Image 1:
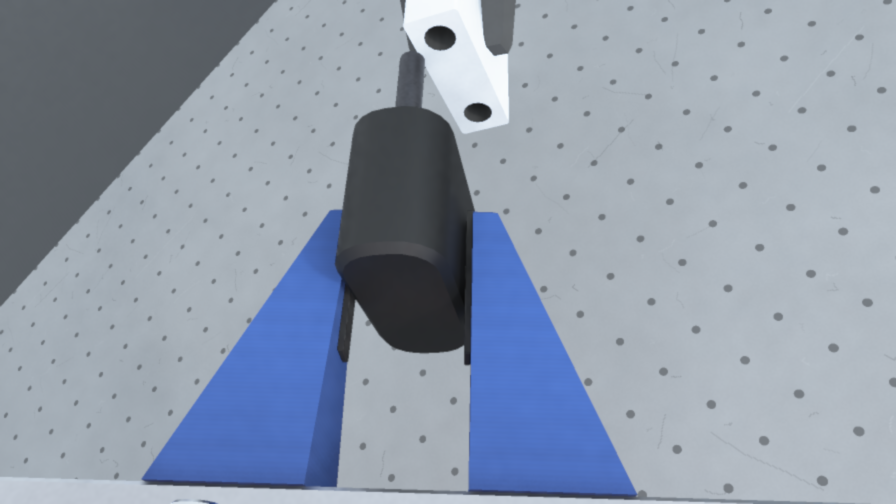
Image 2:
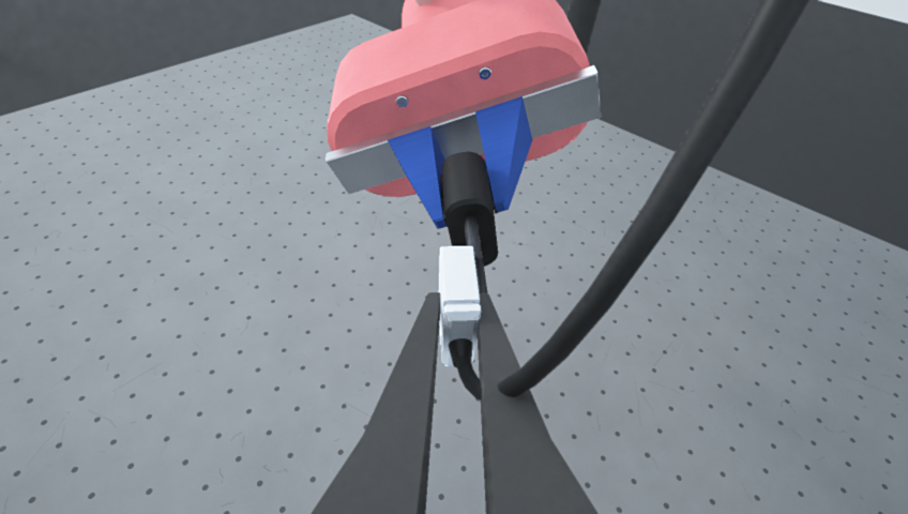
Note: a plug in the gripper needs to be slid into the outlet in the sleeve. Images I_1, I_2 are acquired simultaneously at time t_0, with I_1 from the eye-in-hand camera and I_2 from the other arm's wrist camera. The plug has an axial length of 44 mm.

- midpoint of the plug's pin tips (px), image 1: [424, 97]
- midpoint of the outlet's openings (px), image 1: [460, 77]
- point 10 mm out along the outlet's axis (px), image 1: [458, 120]
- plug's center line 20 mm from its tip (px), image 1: [418, 184]
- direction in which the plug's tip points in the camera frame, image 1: [0.03, -0.85, 0.52]
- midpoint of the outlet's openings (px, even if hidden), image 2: [454, 276]
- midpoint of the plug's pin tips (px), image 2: [478, 279]
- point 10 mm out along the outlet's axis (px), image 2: [452, 252]
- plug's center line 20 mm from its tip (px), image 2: [472, 233]
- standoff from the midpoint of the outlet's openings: 0.2 mm
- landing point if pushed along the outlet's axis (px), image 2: [478, 280]
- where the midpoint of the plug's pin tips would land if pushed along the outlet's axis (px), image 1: [424, 96]

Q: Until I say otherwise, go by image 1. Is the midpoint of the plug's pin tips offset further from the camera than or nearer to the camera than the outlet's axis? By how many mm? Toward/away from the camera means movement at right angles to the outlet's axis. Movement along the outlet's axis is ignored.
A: further, 5.2 mm

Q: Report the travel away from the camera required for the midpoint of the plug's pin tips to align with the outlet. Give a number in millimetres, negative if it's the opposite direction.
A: -5.2

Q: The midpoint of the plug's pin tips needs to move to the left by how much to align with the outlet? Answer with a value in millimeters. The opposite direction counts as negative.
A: -6.3

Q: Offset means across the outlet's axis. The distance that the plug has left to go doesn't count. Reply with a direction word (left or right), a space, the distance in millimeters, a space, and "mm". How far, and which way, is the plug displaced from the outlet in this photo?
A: left 6.3 mm

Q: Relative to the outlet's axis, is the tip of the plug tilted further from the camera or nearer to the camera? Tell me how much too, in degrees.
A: further, 0.1°

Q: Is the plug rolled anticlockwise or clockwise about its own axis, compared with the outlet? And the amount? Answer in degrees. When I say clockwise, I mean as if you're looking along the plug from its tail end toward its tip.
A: clockwise, 10.7°

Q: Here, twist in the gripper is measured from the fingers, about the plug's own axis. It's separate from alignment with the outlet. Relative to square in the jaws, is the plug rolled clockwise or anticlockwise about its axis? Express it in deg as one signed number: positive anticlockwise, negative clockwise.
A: 9.9
